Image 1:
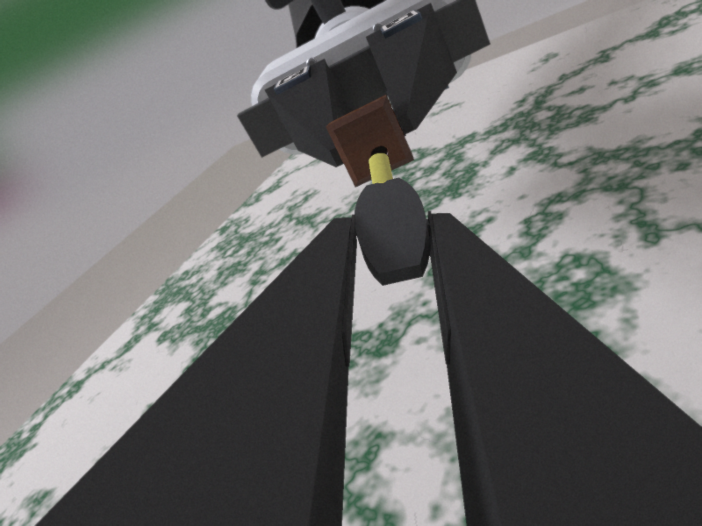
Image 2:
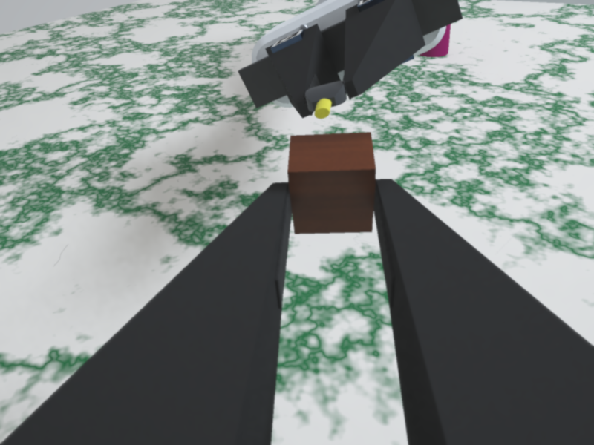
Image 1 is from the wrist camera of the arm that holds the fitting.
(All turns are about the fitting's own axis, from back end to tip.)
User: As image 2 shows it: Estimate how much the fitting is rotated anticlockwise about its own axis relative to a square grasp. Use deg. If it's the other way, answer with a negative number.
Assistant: -10
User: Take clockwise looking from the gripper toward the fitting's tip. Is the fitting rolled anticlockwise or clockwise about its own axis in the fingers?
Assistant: anticlockwise
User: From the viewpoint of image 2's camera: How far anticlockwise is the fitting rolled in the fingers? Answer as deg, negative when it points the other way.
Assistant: -10
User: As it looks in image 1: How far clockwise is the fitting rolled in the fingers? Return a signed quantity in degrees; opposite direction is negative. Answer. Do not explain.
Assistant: -10
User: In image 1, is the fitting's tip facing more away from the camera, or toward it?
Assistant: away
